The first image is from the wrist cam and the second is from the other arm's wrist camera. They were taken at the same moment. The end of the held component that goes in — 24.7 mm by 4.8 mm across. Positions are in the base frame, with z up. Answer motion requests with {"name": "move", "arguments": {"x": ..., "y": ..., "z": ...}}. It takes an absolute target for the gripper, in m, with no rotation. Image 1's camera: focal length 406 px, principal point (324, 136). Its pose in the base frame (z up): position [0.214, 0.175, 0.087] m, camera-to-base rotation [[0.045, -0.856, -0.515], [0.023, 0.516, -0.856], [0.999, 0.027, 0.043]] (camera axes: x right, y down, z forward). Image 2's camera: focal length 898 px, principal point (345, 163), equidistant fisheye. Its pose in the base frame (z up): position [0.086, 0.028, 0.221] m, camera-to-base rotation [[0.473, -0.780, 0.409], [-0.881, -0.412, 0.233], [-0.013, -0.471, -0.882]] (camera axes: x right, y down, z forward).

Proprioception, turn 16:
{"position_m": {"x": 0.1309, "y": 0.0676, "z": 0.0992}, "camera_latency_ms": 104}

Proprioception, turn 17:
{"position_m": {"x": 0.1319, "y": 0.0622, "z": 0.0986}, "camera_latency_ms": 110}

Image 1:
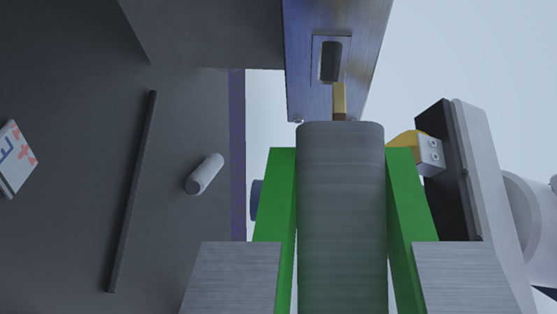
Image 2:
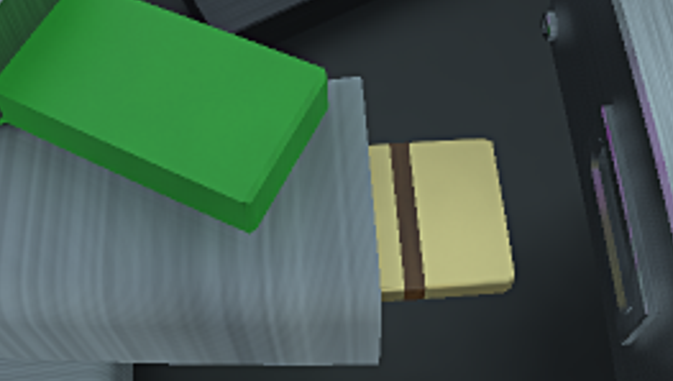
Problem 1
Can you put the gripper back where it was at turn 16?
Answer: {"name": "move", "arguments": {"x": 0.1309, "y": 0.0676, "z": 0.0992}}
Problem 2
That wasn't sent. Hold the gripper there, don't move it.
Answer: {"name": "move", "arguments": {"x": 0.1319, "y": 0.0622, "z": 0.0986}}
